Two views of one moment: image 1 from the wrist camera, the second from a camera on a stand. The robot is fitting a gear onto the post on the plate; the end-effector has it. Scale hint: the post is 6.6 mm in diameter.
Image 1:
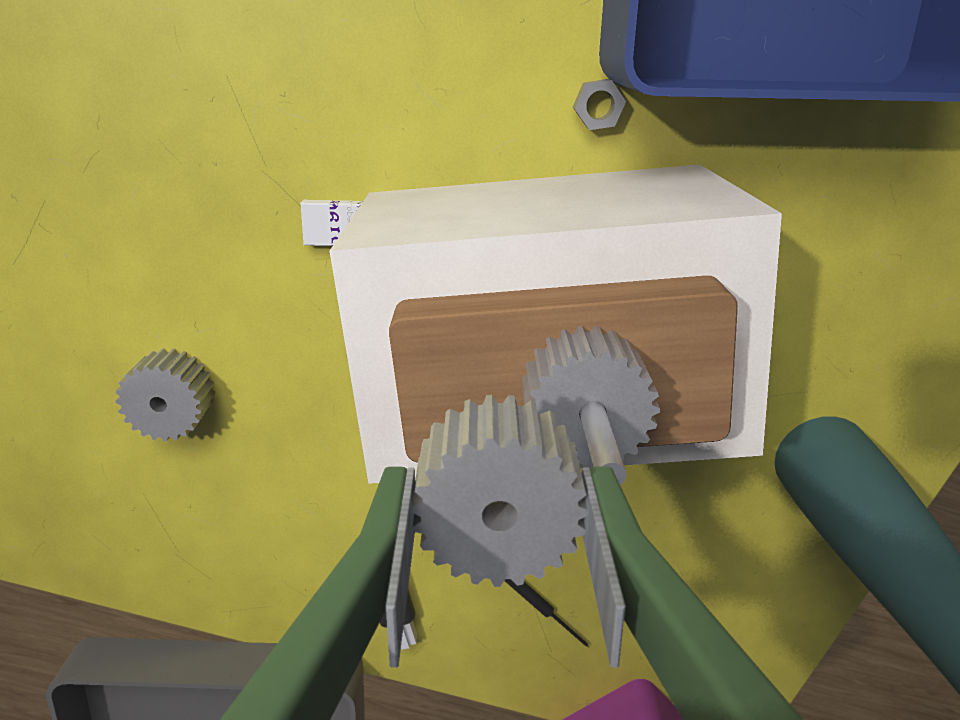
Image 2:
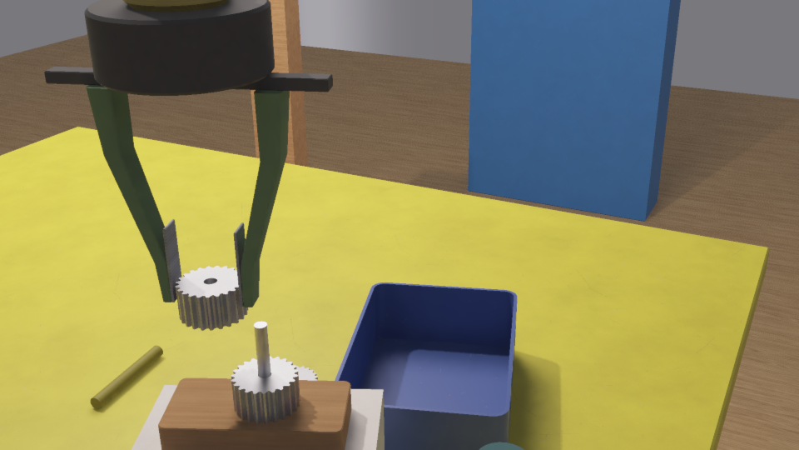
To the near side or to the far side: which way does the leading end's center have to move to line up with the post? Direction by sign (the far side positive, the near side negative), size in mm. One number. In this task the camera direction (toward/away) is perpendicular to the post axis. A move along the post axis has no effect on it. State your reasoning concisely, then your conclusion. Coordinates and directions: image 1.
Image 1: leading end at (498, 466), post at (611, 475)
Image 2: leading end at (214, 313), post at (260, 324)
Let g be the gap along the axis, d the offset away from image 1's camera, and s the offset to the right in image 1
s ≈ -24.2 mm
In image 1 it looks -8.3 mm out along the axis: 0.55 g + 0.83 d + 0.11 s = -8.3
In image 2 it looks 8.2 mm out along the axis: 0.87 g - 0.5 d - 0.07 s = 8.2
Solving: g = 2.6 mm, d = -8.5 mm
Answer: 8.5

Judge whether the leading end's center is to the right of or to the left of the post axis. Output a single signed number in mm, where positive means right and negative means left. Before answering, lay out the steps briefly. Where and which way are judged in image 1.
Leading end at (498, 466), post at (611, 475)
Gap along the axis ≈ 2.6 mm
Pushed straight on, it lands at (497, 459)
Its miss has a component of 109.2 px left
Scale that way ≈ 4.51 px/mm
Offset = 109.2 / 4.51 = 24.2 mm
Answer: -24.2
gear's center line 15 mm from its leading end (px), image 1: (499, 505)
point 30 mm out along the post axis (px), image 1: (637, 562)
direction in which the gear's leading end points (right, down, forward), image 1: [0.01, -0.40, 0.92]
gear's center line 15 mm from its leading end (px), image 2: (211, 287)
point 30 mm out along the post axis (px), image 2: (255, 272)
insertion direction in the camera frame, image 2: [0.01, 0.91, 0.41]
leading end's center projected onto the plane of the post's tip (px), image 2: (214, 317)

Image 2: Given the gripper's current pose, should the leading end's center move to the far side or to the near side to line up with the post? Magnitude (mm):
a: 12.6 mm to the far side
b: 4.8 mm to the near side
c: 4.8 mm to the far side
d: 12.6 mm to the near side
d

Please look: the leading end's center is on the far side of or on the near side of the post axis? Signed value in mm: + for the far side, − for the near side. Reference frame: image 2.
12.6
